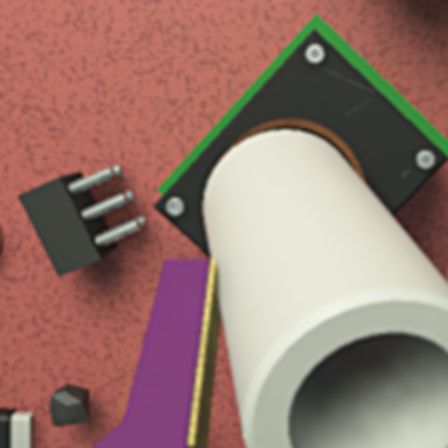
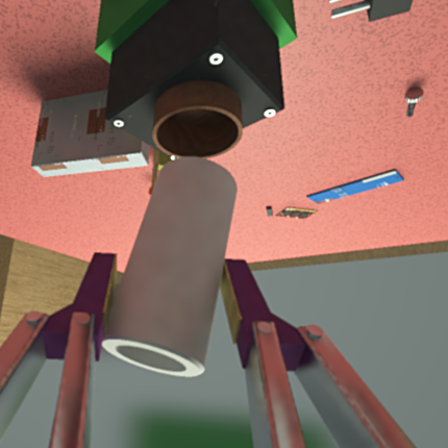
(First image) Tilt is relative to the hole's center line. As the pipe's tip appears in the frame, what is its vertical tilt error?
Tip tilted up

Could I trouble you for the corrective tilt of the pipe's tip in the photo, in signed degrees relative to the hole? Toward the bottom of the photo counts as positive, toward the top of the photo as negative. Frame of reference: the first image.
+12.8°

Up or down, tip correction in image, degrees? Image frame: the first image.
Down 12.8°

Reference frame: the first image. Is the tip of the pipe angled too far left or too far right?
Too far left

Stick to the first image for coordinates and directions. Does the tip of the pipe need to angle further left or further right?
Further right

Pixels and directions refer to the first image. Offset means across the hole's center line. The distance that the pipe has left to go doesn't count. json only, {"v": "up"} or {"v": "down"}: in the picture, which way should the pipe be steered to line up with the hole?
{"v": "down"}

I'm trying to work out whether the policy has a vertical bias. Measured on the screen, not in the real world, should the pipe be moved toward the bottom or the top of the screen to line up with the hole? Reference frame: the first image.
Bottom

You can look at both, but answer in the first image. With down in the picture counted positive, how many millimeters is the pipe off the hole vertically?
-1.6 mm
